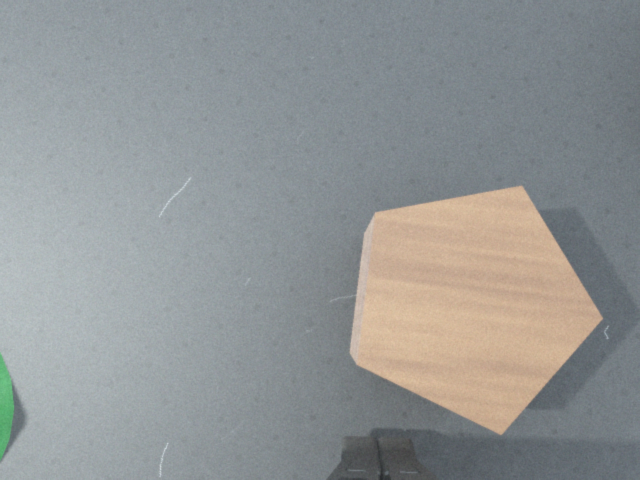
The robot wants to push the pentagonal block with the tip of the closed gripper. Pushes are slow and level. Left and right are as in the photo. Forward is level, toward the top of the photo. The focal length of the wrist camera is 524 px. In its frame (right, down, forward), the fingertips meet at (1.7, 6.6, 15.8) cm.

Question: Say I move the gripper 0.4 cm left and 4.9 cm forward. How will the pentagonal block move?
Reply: It slides, and turns clockwise by about 35° (seen from above).

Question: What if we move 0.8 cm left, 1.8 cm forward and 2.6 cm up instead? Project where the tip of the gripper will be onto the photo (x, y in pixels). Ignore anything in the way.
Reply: (353, 410)

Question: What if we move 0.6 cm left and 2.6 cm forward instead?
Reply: (353, 371)

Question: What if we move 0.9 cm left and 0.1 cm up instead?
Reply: (347, 458)
